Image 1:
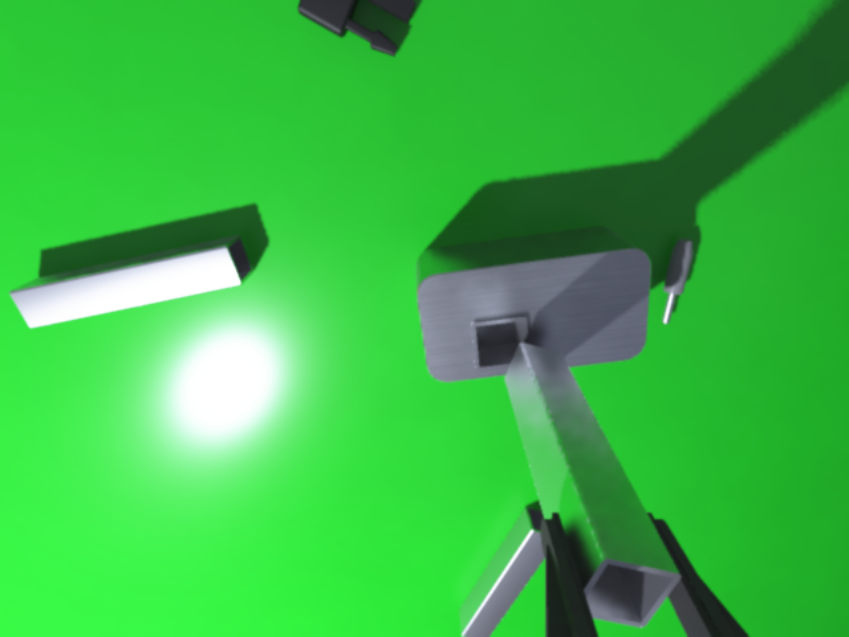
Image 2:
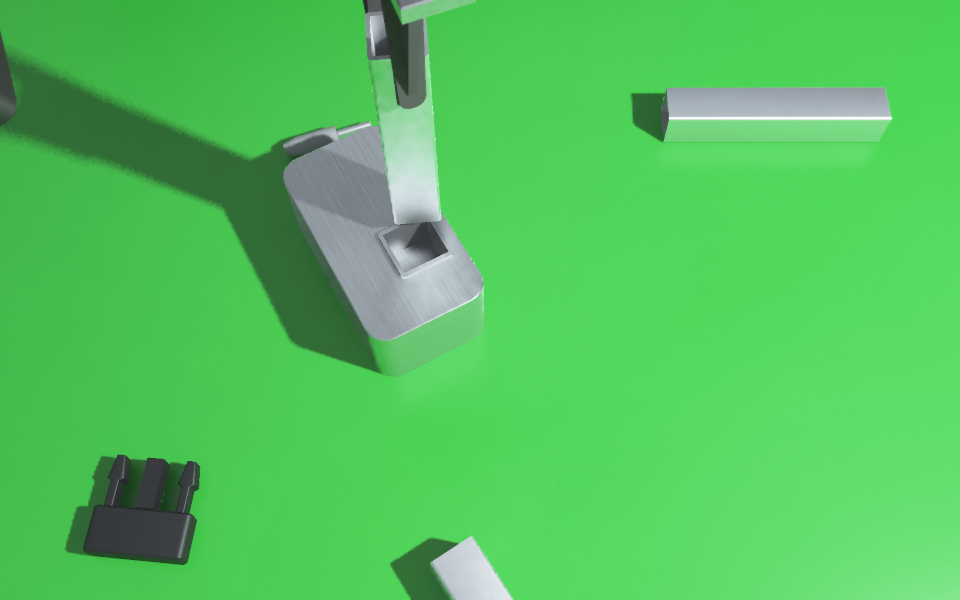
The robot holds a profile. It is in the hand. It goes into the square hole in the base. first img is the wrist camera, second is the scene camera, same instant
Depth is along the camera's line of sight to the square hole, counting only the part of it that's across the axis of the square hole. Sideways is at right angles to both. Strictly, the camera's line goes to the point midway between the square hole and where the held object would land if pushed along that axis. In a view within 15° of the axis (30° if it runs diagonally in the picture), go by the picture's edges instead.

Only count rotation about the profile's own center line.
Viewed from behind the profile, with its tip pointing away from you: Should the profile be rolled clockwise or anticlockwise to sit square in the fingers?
Anticlockwise
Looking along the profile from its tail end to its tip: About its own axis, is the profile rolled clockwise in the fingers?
Yes
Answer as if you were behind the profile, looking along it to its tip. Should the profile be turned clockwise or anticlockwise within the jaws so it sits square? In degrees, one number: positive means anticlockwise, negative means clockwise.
16
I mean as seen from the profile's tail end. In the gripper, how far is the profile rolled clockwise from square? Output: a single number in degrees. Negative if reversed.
16
